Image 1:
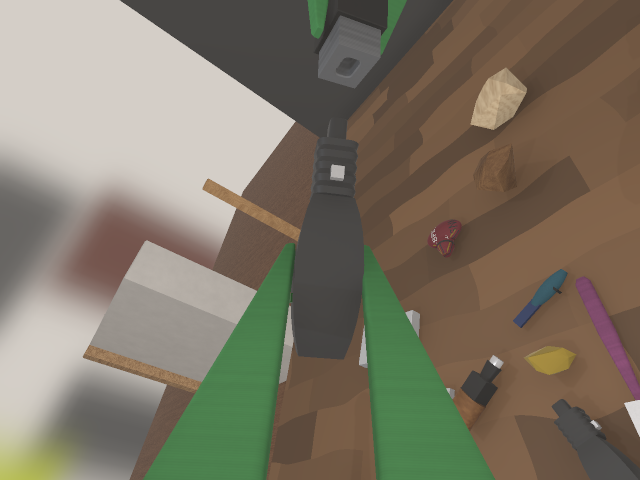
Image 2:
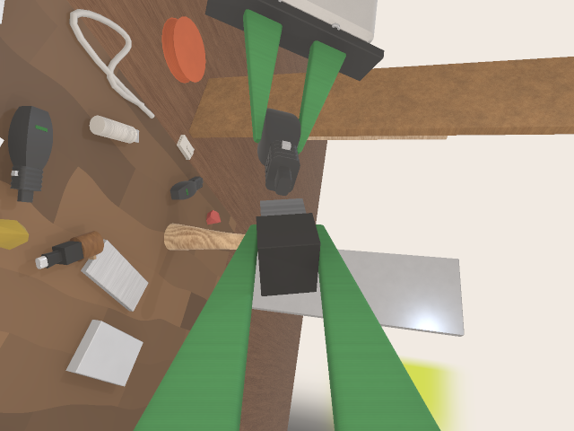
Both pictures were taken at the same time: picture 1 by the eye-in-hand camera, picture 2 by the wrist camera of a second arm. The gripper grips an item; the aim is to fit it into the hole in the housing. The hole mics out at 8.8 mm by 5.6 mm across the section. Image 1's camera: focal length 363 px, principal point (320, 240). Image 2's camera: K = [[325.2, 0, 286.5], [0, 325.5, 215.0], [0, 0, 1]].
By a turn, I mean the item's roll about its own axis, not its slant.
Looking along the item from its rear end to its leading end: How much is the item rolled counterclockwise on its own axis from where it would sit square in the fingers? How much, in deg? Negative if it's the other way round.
-8

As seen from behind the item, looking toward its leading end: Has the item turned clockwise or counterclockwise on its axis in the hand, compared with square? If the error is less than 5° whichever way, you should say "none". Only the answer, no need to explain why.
clockwise

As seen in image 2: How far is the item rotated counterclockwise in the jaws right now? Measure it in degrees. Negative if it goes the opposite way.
8
